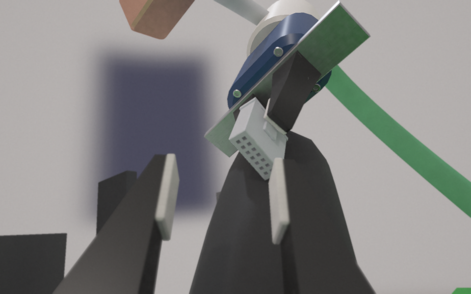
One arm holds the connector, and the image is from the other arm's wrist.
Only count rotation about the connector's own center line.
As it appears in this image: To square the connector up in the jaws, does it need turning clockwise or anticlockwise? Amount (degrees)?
Anticlockwise, 10 degrees

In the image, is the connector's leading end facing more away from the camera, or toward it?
Toward

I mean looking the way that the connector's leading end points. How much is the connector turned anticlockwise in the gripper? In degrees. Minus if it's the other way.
10

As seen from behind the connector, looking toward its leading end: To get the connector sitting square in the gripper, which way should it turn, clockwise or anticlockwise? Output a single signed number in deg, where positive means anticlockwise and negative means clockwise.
-10

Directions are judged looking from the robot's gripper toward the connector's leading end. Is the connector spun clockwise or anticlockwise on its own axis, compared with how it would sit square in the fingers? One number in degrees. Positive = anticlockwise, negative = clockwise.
10
